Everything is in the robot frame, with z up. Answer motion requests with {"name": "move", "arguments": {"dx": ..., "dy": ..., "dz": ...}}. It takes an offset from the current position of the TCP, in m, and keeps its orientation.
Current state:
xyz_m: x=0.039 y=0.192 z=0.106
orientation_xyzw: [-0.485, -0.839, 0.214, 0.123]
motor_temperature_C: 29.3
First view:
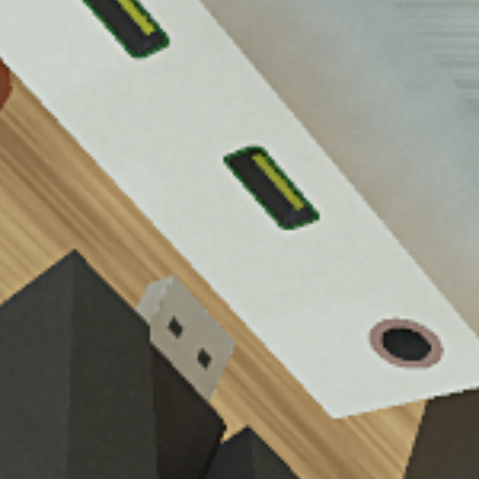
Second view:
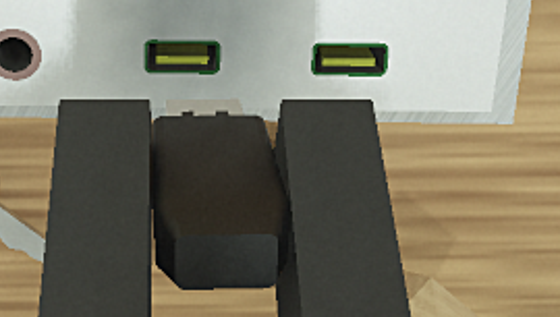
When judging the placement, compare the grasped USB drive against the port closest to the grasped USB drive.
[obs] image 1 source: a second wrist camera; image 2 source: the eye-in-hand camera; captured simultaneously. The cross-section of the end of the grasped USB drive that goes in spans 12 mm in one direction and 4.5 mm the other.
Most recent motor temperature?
29.3 C

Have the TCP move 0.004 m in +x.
{"name": "move", "arguments": {"dx": 0.004, "dy": 0.000, "dz": 0.000}}
